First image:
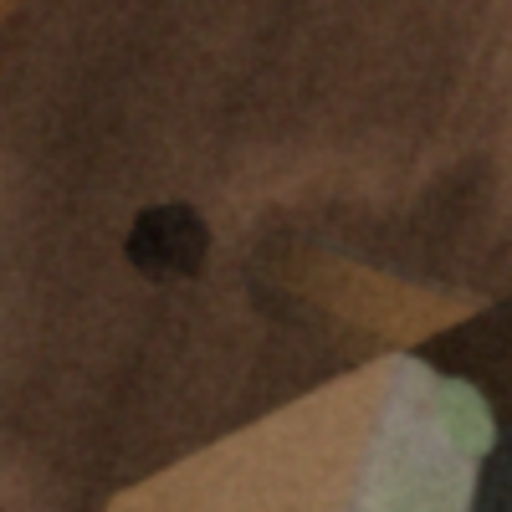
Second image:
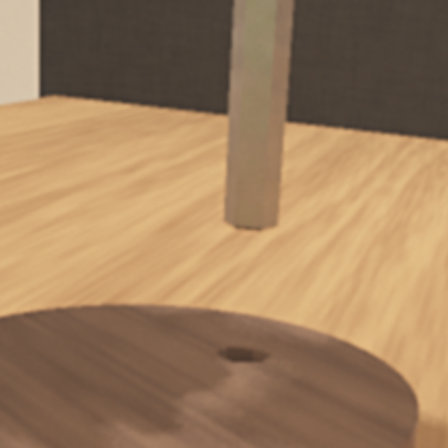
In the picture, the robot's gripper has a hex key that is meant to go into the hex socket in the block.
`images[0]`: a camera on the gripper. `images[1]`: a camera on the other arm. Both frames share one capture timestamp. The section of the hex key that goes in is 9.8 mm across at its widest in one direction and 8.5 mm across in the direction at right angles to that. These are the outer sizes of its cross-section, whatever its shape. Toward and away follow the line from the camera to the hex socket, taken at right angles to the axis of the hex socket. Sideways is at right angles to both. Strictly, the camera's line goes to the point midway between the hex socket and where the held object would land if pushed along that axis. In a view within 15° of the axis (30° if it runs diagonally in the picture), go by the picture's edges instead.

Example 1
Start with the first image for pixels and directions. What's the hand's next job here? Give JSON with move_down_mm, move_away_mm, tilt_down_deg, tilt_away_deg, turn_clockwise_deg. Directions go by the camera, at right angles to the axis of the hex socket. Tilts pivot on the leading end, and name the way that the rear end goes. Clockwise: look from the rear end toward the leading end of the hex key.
{"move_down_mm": 1.9, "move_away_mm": -1.9, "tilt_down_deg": -1, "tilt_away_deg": 0, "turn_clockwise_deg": -14}
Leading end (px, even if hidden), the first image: (283, 270)
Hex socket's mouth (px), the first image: (169, 244)
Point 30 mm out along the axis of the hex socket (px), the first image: (277, 289)
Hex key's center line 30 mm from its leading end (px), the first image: (419, 331)
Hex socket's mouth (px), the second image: (243, 353)
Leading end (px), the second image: (250, 226)
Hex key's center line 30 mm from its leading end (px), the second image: (260, 51)
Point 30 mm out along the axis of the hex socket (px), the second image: (254, 196)
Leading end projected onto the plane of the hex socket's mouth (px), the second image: (241, 358)
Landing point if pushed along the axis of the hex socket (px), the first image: (192, 234)
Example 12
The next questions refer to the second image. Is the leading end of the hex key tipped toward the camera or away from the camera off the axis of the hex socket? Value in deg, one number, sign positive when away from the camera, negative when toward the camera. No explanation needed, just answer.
-0.8
